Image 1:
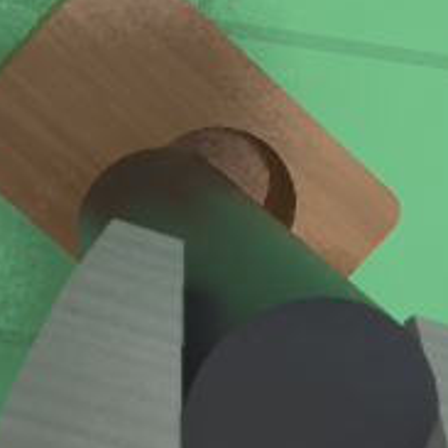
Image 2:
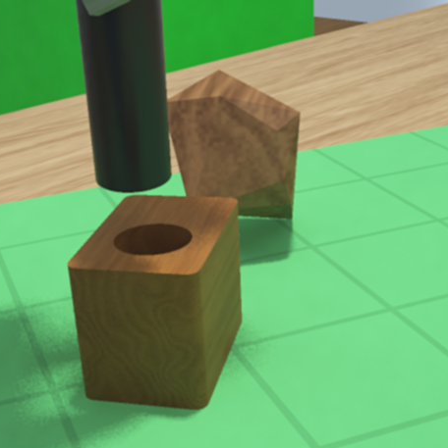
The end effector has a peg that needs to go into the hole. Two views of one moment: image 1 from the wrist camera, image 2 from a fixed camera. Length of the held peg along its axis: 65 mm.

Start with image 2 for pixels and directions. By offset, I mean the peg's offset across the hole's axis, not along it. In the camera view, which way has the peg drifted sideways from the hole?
To the left
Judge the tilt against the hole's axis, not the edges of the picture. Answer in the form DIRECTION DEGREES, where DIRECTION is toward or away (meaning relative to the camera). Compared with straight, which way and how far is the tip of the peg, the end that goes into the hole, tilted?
away 6
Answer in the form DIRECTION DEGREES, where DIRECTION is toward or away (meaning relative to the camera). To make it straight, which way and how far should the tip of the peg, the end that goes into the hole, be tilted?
toward 6
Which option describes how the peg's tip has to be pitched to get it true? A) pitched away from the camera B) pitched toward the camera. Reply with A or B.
B
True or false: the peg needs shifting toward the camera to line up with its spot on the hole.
True
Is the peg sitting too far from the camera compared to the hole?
Yes
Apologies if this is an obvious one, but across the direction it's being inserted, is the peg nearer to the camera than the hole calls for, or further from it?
further
